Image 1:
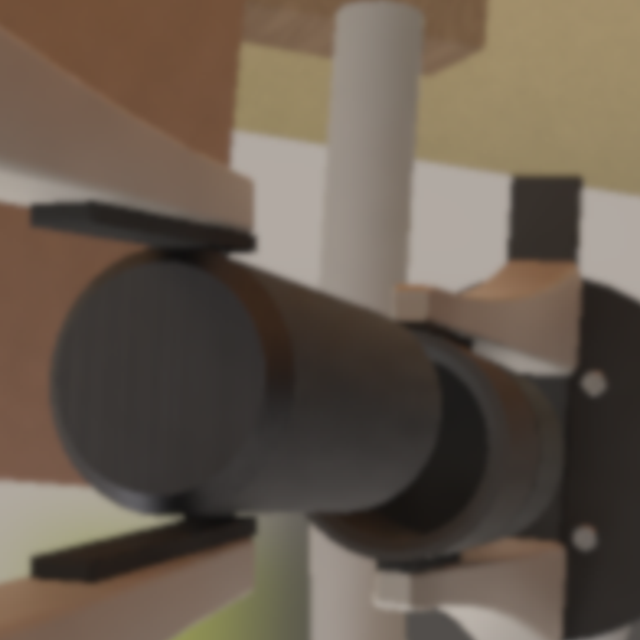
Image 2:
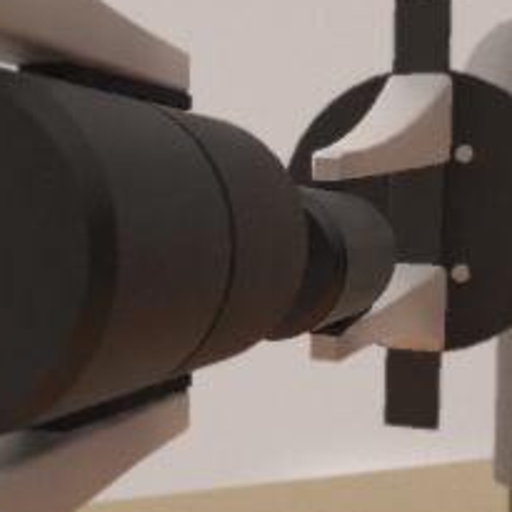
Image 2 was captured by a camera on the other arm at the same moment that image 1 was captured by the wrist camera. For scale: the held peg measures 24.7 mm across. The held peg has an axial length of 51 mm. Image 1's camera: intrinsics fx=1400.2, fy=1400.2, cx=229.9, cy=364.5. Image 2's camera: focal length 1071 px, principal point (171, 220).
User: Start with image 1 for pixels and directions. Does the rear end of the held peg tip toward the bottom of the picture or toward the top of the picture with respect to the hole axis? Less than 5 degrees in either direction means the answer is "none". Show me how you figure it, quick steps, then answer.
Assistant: Tip at (346, 408)
50 mm back along its center line: (160, 378)
If it were straight, that would be at (186, 382)
The difference has a component of 4.8 px toward the top of the picture
At about 11.27 px/mm, that's 4.8 / 11.27 = 0.4 mm
Its rear end leans asin(0.4 / 50) = 0° that way
Answer: none
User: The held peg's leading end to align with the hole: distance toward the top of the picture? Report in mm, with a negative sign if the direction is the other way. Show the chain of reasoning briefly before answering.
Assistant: Tip at (346, 408), hole at (392, 444)
Gap along the axis ≈ 28.4 mm
Pushed straight in, it lands at (404, 417)
Its miss has a component of 27.2 px toward the top of the picture
Scale that way ≈ 7.13 px/mm
Offset = 27.2 / 7.13 = 3.8 mm
Answer: -3.8
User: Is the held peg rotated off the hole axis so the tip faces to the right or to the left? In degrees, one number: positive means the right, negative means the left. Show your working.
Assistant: Tip at (346, 408)
50 mm back along its center line: (160, 378)
If it were straight, that would be at (186, 382)
The difference has a component of 25.8 px to the left
At about 10.37 px/mm, that's 25.8 / 10.37 = 2.5 mm
Its rear end leans asin(2.5 / 50) = 3° that way, so its tip points to the right
Answer: 3
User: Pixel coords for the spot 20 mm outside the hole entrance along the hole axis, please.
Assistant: (352, 441)
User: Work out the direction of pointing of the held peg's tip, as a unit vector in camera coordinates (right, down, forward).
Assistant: [0.41, 0.08, 0.91]
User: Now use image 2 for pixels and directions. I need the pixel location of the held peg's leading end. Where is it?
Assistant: (266, 262)
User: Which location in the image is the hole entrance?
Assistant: (187, 240)
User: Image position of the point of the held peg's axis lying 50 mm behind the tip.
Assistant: (334, 254)
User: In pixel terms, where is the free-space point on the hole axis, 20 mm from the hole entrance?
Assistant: (239, 237)
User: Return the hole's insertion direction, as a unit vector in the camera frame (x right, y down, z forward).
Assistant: [-0.40, 0.00, -0.92]
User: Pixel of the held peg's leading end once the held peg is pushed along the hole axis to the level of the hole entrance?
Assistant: (197, 270)
